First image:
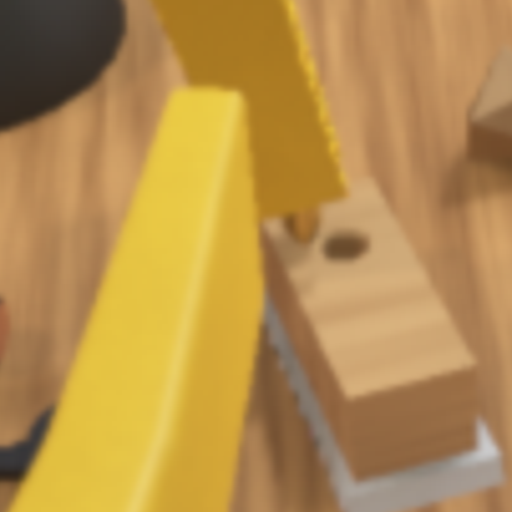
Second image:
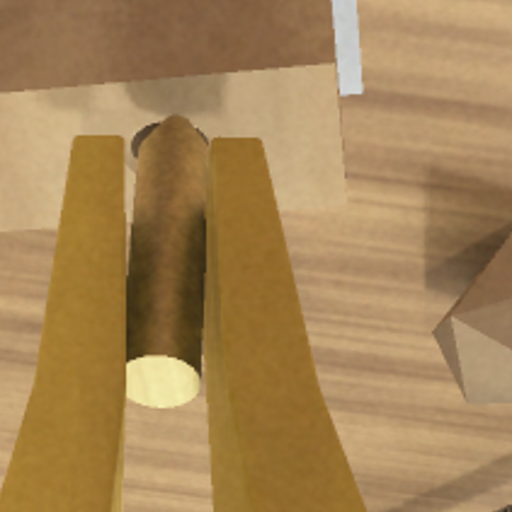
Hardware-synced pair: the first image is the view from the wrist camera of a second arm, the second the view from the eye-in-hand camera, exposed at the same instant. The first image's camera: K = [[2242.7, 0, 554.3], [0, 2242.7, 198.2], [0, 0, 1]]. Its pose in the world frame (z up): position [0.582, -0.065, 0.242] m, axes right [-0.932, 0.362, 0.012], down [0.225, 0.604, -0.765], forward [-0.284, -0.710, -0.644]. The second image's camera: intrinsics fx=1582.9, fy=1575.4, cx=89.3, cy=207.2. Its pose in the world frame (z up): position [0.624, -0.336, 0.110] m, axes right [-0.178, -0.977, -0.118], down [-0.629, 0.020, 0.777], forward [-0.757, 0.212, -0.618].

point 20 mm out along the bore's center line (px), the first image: (333, 136)
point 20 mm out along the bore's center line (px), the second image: (166, 336)
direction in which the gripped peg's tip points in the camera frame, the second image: [0.08, -0.71, 0.70]
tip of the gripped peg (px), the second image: (176, 126)
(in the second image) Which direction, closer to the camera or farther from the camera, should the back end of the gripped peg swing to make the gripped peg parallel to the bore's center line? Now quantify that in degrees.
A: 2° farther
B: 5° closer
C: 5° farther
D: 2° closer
C
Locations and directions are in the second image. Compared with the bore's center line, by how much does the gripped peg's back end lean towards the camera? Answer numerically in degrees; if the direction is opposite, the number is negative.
5
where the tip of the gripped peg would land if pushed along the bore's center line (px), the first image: (306, 247)
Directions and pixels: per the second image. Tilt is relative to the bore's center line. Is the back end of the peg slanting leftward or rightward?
It slants leftward.
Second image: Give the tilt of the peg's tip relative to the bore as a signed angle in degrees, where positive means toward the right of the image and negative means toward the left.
+2°
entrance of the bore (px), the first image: (342, 244)
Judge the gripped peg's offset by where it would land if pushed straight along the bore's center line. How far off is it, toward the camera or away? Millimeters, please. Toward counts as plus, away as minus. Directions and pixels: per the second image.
+5.4 mm
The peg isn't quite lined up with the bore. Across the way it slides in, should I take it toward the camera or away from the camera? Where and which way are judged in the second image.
away
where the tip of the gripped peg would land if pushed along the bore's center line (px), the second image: (176, 112)
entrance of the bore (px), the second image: (169, 153)
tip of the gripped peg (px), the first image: (306, 239)
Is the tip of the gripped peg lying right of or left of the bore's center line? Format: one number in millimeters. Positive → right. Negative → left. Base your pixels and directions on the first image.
-5.4
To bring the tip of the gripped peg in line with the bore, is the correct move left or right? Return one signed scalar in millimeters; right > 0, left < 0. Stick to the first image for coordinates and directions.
5.4
